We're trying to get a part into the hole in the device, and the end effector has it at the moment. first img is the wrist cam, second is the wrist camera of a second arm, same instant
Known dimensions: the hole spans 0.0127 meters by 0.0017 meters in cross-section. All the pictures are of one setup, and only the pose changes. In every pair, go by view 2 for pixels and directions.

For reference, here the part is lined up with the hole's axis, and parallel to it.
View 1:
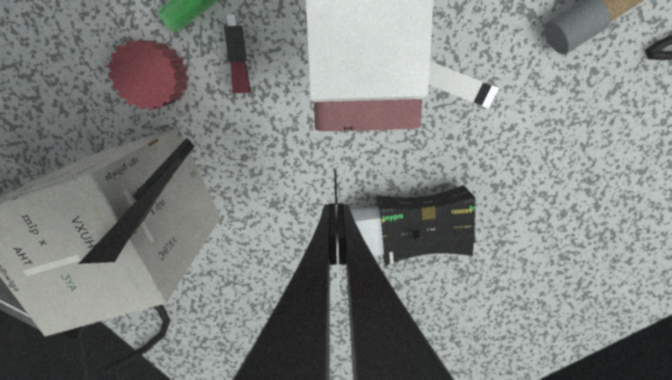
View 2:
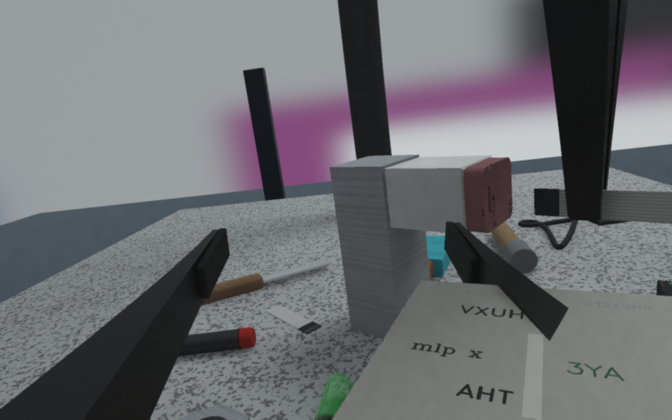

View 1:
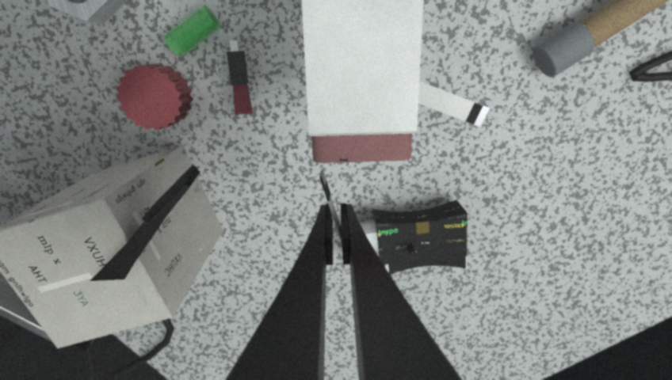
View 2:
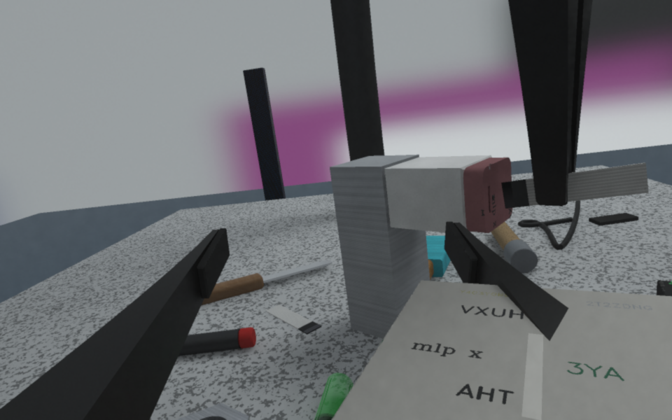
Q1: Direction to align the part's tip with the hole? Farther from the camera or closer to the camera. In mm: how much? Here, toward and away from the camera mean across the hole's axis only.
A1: 5 mm farther
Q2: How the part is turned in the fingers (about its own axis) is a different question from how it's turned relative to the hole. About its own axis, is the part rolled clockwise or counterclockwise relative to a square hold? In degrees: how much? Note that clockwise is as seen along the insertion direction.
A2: 1 degree counterclockwise
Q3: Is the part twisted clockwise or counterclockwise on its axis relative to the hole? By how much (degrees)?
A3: 0 degrees
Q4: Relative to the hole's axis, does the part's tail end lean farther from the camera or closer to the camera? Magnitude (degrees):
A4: 13 degrees farther
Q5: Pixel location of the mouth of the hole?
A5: (489,199)

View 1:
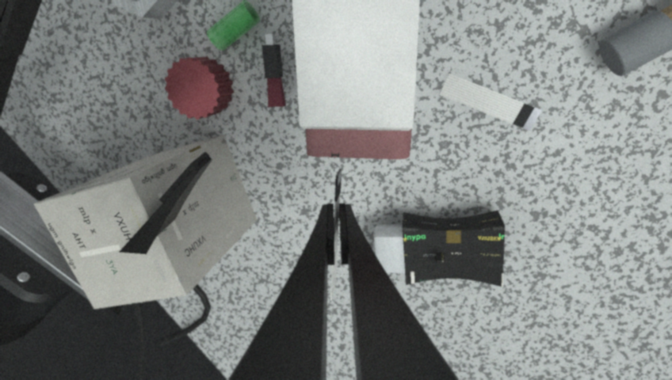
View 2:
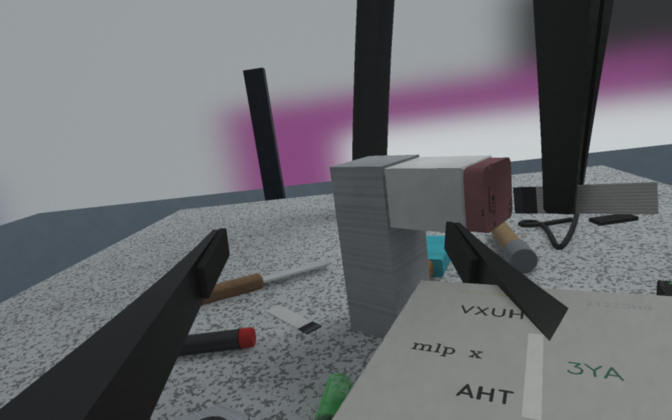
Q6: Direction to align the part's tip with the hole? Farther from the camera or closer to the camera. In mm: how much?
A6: 2 mm closer
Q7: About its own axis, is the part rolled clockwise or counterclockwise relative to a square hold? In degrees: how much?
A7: 8 degrees counterclockwise
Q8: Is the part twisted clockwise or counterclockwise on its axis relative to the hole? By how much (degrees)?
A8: 5 degrees clockwise
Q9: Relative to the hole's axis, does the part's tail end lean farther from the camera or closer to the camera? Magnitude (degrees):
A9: 4 degrees closer
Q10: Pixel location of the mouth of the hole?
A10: (489,199)
